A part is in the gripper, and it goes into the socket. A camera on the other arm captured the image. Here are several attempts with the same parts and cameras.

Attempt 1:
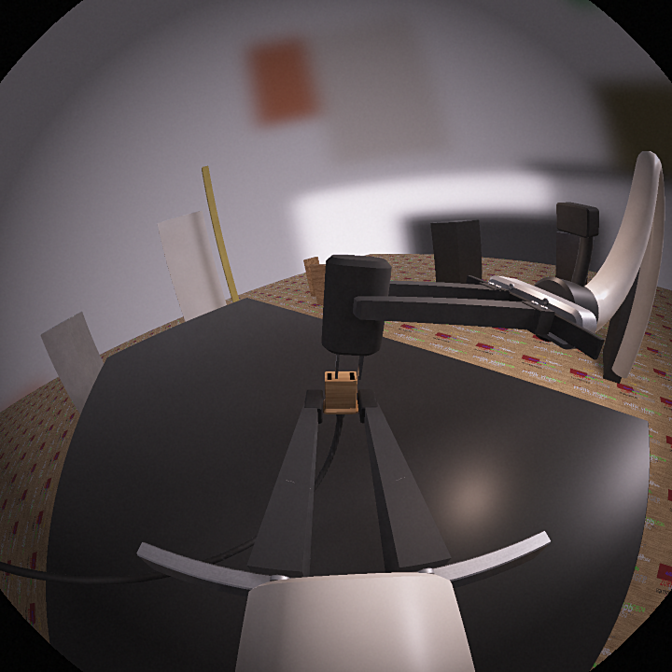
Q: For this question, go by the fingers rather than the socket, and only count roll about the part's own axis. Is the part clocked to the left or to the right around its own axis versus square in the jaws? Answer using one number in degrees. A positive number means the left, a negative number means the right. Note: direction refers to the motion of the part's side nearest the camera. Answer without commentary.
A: +10
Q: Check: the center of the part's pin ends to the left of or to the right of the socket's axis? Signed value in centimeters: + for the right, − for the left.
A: +0.38
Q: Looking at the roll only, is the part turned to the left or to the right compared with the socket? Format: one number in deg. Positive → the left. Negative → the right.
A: +1
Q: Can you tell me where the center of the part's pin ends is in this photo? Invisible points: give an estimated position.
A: (347, 376)
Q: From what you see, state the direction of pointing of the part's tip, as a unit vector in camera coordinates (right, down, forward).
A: [-0.07, 0.91, 0.41]

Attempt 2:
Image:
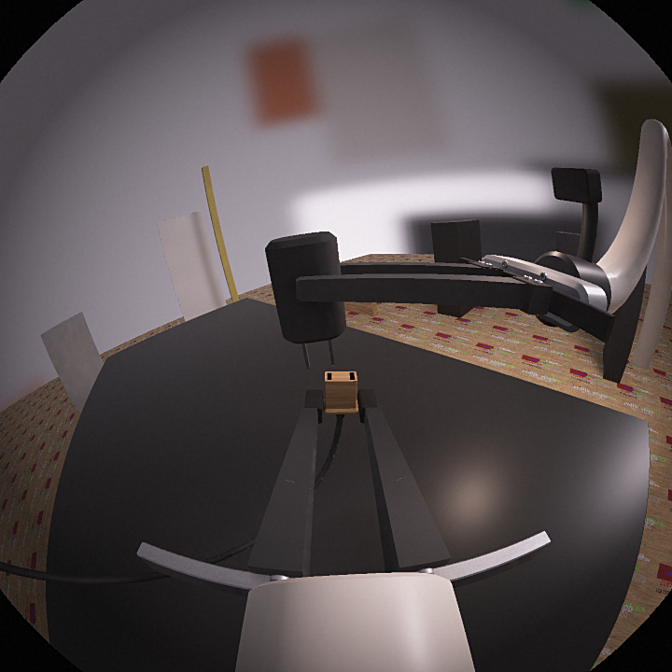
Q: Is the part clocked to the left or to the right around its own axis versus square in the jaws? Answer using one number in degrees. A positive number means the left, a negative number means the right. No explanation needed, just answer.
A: +2
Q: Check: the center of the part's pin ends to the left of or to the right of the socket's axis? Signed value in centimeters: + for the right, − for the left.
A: -1.08
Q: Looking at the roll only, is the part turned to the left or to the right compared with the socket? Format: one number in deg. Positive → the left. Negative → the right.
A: -5
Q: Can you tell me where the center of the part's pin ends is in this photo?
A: (320, 364)
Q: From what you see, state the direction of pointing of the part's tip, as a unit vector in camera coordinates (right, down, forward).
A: [0.11, 0.88, 0.47]

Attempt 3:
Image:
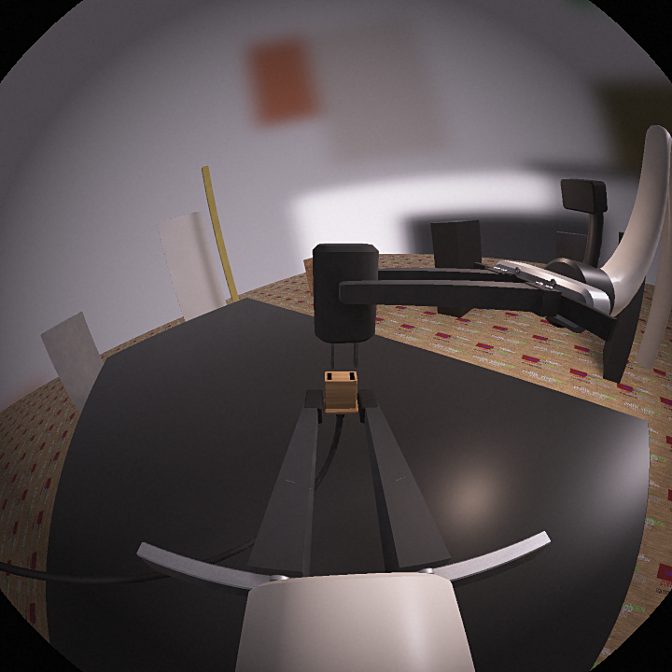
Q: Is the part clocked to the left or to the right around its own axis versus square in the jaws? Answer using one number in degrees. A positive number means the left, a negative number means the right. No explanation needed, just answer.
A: 0
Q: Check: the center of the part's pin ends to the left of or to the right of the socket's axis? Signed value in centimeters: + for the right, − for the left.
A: +0.17
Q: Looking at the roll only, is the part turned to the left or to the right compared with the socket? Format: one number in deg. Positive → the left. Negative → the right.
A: -5
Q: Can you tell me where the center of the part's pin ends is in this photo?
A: (343, 366)
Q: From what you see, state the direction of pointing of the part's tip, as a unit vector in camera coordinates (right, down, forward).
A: [0.00, 0.91, 0.41]

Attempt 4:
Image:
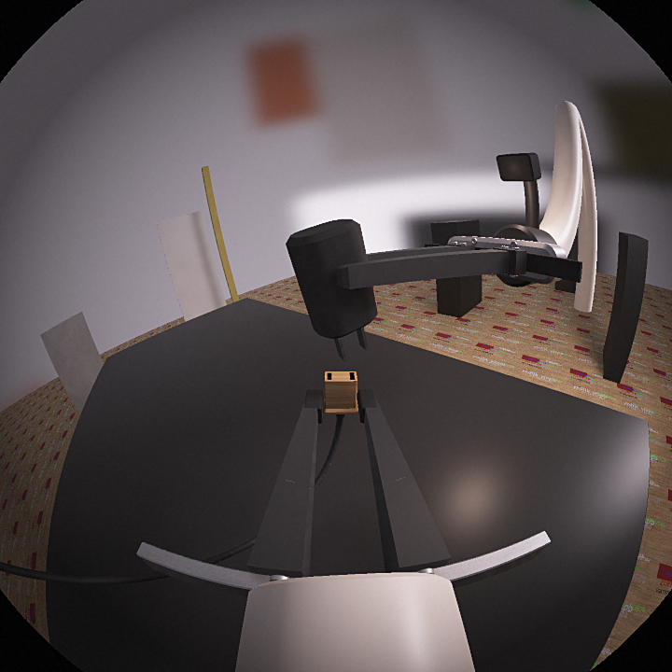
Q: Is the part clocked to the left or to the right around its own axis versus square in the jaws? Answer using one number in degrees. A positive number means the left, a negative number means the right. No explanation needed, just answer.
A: +2
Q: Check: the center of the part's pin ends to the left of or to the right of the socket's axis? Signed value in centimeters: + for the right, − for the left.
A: +0.66
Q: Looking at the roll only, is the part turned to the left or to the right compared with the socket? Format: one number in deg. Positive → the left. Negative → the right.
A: -25
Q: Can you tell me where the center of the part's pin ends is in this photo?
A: (353, 353)
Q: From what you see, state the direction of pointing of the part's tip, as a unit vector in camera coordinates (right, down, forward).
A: [0.23, 0.81, 0.54]

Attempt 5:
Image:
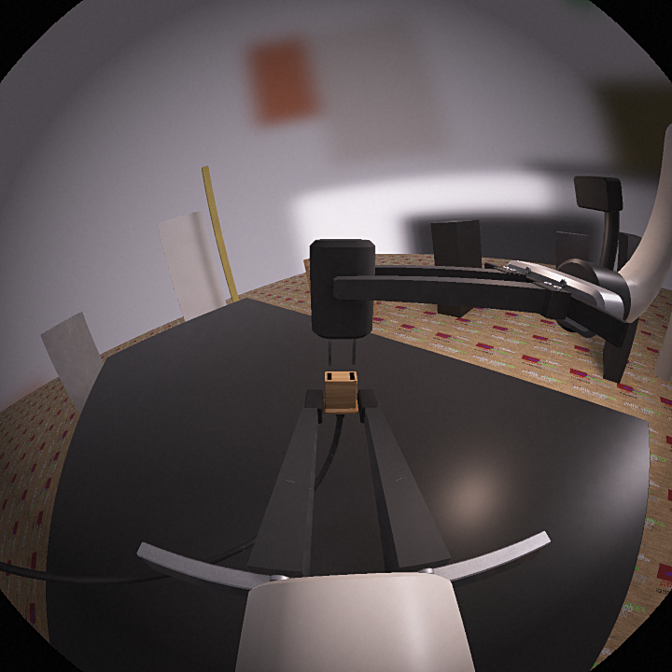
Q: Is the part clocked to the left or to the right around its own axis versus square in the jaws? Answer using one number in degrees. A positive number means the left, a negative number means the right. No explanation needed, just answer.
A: 0
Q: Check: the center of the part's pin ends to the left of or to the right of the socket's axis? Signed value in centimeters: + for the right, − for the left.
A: +0.04
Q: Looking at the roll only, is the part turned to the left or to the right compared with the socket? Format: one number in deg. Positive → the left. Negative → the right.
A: 0
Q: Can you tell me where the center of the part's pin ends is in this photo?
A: (341, 362)
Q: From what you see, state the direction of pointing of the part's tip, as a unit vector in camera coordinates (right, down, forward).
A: [0.00, 0.91, 0.41]

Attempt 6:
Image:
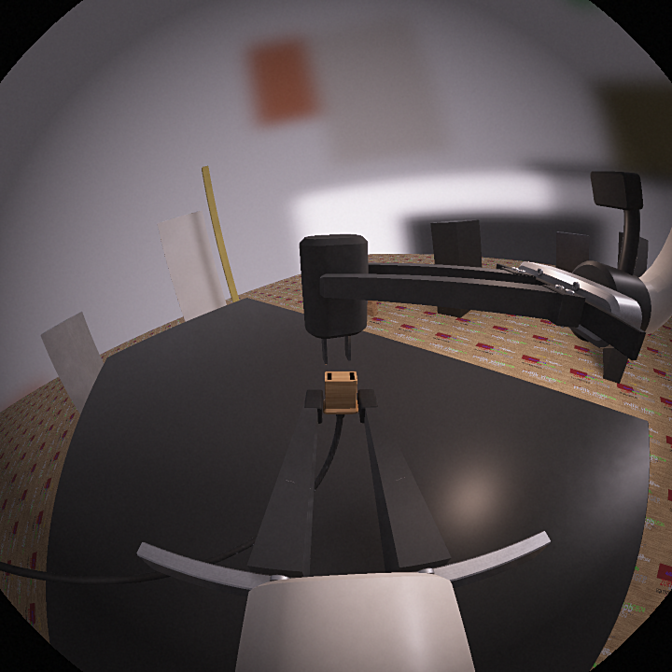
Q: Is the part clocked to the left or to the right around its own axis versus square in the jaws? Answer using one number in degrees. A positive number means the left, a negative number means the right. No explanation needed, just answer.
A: -18
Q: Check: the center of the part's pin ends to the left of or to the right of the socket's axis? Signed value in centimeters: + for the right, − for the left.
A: -0.23
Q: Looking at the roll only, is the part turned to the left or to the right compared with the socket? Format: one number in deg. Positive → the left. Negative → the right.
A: -13
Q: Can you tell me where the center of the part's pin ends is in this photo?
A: (336, 359)
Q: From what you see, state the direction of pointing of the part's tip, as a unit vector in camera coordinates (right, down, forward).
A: [0.02, 0.89, 0.46]

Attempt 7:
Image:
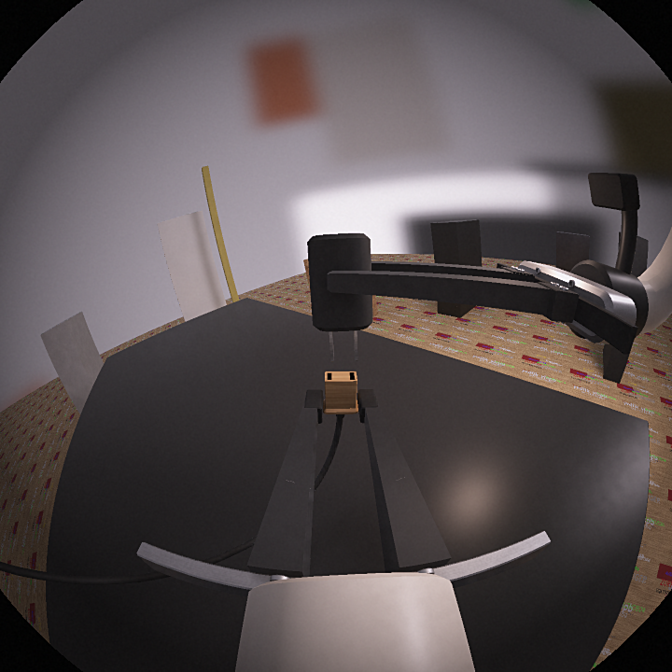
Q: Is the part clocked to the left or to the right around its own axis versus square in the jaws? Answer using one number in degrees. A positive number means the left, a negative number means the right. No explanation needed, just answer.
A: -5
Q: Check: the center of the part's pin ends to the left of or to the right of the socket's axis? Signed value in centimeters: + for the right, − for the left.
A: +0.18
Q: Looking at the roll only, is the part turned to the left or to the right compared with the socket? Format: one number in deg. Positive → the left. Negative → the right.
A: +2
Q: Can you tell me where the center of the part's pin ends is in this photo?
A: (344, 359)
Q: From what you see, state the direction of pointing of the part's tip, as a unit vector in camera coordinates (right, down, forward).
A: [0.05, 0.96, 0.29]

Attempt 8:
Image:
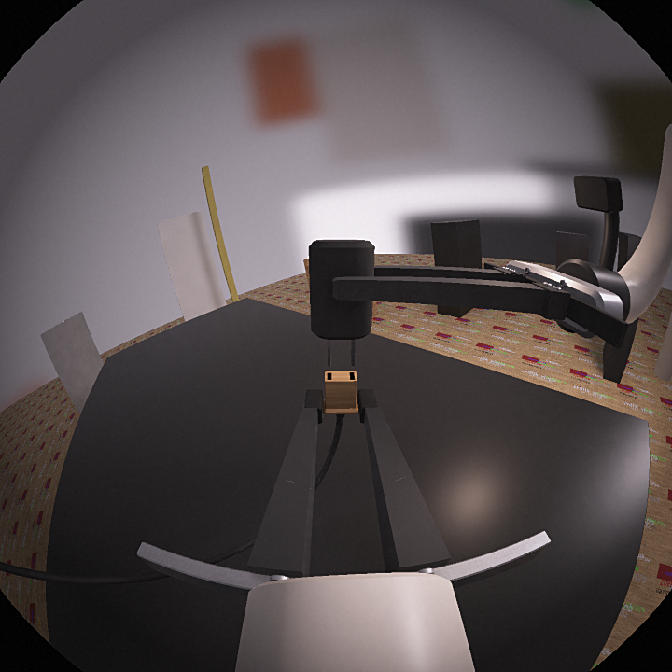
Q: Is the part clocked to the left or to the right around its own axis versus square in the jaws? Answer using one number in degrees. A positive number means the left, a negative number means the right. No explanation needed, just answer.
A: 0
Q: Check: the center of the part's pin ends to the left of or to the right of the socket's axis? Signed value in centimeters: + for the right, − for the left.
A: 0.00
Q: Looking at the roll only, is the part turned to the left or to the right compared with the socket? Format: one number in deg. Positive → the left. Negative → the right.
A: 0
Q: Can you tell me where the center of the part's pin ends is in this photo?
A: (340, 363)
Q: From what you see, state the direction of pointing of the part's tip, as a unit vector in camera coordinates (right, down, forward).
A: [0.00, 0.91, 0.41]
